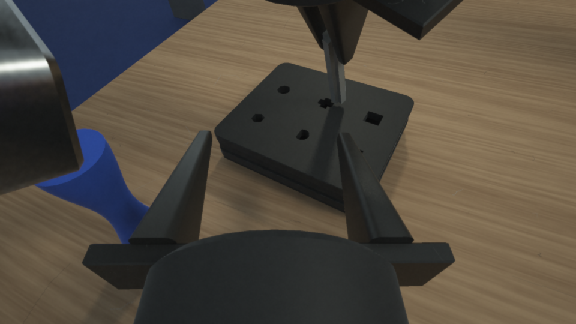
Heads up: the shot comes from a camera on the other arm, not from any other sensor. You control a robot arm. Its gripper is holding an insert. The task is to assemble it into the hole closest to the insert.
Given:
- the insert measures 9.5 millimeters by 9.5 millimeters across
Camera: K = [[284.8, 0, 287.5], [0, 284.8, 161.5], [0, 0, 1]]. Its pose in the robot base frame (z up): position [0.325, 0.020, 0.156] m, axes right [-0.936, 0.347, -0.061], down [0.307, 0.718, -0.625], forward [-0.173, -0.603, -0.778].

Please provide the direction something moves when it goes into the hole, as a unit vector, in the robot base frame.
[0.00, 0.00, -1.00]
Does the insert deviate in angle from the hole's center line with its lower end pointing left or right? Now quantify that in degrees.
right, 6.6 degrees
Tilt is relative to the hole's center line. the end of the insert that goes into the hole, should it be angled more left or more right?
left
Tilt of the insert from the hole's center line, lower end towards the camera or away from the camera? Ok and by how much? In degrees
away, 19.9 degrees
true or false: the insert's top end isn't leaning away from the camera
true
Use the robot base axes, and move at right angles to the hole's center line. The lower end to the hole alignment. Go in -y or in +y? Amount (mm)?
-y, 4.0 mm
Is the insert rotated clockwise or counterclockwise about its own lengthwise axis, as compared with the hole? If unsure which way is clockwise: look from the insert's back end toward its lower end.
clockwise
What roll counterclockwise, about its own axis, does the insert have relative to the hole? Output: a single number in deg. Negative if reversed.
-21.0
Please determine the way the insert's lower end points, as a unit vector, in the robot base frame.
[-0.26, -0.24, -0.93]
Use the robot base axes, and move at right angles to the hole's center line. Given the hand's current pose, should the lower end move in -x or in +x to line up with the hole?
+x
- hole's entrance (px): [325, 103]
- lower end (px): [338, 97]
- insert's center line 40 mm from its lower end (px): [334, 58]
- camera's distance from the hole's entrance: 20.3 cm
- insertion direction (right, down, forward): [0.06, 0.62, 0.78]
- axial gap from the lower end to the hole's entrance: 4.9 mm
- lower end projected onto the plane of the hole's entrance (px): [338, 103]
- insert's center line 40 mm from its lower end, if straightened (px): [344, 41]
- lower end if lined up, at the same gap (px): [326, 97]
